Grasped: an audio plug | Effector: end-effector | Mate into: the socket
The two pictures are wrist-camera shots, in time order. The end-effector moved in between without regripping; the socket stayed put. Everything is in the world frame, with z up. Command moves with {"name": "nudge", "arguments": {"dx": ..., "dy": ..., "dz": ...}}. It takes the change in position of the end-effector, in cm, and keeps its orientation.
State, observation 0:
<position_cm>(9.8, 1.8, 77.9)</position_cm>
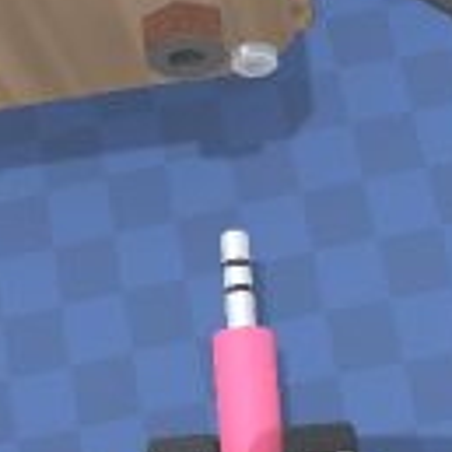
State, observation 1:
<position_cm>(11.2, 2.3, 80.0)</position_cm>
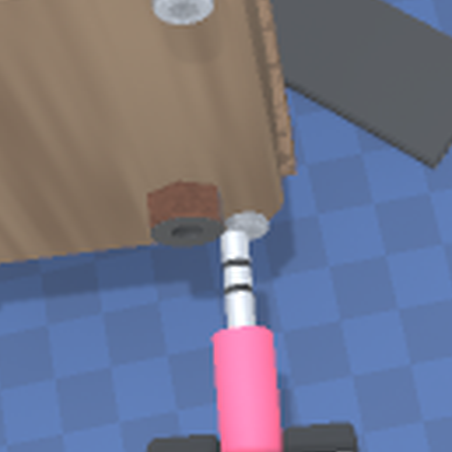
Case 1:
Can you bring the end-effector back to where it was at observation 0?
{"name": "nudge", "arguments": {"dx": -1.4, "dy": -0.5, "dz": -2.1}}

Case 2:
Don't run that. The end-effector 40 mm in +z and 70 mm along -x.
{"name": "nudge", "arguments": {"dx": -7.0, "dy": 0.0, "dz": 4.0}}
